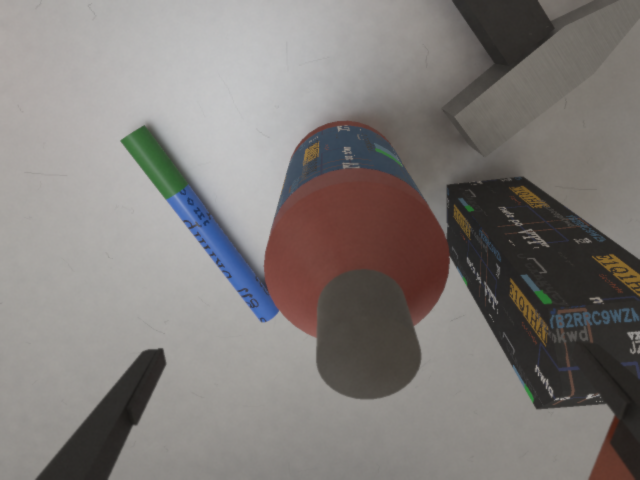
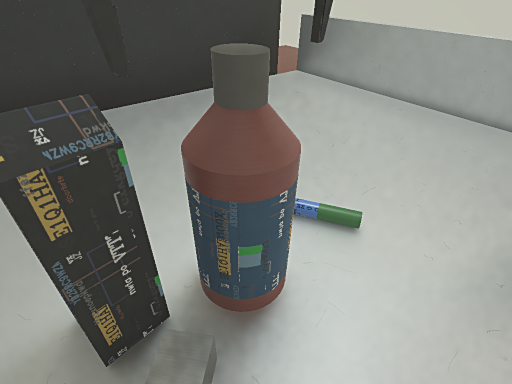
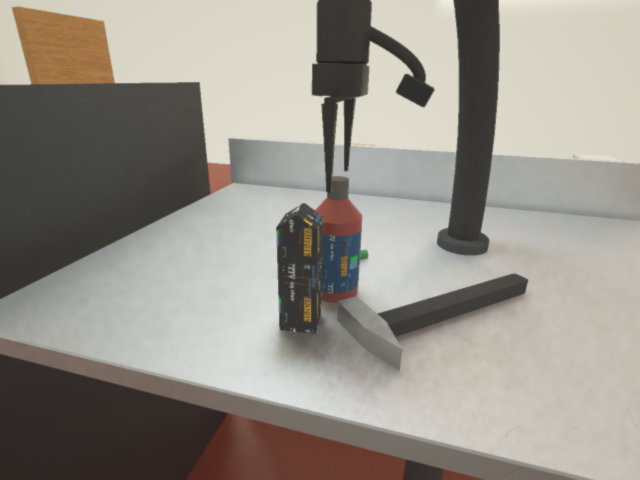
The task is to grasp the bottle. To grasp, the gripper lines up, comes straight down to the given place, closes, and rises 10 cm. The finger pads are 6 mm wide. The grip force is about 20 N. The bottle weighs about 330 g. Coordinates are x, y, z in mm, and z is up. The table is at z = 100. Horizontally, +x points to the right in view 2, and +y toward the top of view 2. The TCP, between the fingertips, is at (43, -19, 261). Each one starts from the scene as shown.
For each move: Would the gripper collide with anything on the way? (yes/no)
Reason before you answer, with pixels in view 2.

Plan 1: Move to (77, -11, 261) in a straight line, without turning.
Path of the gripper's tip: (241, 54) to (309, 53)
Height above the table: 161 mm to 161 mm
Nothing is in the way.
Answer: no

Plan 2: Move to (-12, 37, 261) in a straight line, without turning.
Path of the gripper's tip: (241, 54) to (156, 34)
Height above the table: 161 mm to 161 mm
Nothing is in the way.
Answer: no

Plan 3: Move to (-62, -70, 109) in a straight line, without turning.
Path of the gripper's tip: (241, 54) to (75, 327)
Height above the table: 161 mm to 9 mm
After 33 mm, a finger hits the carton at (85, 144).
Answer: yes

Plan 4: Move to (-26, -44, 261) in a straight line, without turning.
Path of the gripper's tip: (241, 54) to (68, 64)
Height above the table: 161 mm to 161 mm
Nothing is in the way.
Answer: no
